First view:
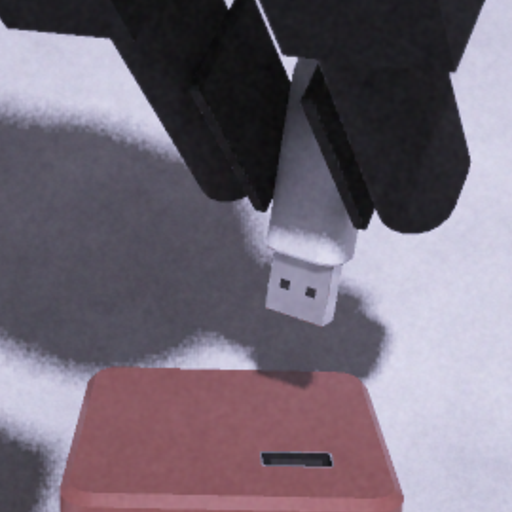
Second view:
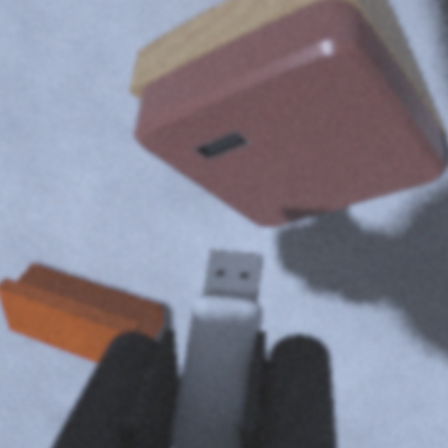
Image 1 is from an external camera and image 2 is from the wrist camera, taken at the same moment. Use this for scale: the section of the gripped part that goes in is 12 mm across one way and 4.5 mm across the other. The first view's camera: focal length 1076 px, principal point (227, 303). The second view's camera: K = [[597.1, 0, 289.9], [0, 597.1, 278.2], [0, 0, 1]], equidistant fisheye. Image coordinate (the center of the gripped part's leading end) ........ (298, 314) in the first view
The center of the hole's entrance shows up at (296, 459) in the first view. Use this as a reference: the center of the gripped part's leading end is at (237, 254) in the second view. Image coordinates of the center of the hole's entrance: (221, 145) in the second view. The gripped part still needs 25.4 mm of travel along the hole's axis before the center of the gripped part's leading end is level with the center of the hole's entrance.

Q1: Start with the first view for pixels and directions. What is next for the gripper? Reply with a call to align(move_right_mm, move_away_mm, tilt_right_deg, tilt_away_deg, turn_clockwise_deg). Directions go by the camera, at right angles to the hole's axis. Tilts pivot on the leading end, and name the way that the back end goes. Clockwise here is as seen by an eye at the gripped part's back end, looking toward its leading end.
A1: align(1.2, -7.8, -6, 1, -32)
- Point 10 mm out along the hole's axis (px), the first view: (299, 409)
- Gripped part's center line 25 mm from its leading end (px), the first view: (321, 182)
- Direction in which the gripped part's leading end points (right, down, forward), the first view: [-0.14, 0.93, 0.35]
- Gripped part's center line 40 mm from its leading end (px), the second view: (210, 432)
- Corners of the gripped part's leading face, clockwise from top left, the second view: (209, 248), (262, 253), (263, 260), (212, 256)
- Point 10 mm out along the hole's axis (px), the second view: (218, 181)
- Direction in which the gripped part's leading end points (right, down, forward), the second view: [0.11, -0.93, 0.35]
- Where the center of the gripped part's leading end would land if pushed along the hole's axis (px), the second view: (242, 160)
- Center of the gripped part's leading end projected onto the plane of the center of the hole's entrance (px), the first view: (291, 439)
